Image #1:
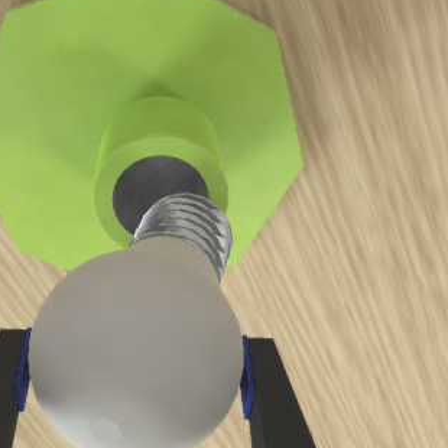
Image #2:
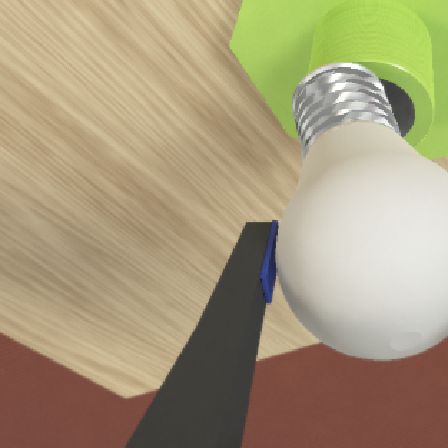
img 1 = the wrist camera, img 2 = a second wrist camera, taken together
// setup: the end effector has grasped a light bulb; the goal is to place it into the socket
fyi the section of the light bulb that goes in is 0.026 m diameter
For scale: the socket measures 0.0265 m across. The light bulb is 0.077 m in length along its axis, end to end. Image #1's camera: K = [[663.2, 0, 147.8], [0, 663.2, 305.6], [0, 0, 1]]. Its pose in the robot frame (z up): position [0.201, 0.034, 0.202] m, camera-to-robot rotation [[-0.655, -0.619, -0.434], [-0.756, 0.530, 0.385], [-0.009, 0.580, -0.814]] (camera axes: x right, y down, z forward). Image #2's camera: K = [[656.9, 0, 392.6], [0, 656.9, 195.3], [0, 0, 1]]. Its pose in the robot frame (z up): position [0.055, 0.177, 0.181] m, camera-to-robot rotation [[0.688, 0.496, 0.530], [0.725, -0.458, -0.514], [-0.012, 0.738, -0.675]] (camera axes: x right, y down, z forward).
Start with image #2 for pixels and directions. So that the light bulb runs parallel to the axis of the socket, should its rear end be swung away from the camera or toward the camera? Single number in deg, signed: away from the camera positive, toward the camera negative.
2
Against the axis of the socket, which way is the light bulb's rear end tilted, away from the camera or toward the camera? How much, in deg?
Toward, 2°
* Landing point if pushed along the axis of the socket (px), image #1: [187, 227]
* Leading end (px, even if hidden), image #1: [187, 233]
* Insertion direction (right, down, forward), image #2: [0.01, -0.74, 0.67]
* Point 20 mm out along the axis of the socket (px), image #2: [365, 164]
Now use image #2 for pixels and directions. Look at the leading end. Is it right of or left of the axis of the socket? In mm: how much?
Left, 9 mm
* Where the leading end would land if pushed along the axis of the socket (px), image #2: [338, 92]
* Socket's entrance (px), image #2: [368, 114]
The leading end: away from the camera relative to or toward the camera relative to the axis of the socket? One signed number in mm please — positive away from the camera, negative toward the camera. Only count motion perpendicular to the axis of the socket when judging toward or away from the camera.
-7
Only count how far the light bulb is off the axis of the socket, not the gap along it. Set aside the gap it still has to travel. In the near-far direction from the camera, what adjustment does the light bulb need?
Move it farther from the camera.
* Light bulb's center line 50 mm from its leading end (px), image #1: [141, 342]
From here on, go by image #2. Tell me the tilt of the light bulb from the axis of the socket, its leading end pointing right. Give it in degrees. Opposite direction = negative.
-14
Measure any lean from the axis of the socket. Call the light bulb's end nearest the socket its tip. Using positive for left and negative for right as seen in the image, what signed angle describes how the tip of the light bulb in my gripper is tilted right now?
14°
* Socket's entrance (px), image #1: [160, 201]
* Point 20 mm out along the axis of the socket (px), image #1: [161, 237]
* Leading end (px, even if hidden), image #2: [338, 98]
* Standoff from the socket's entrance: 3 mm
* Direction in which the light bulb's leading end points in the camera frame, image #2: [-0.23, -0.71, 0.67]
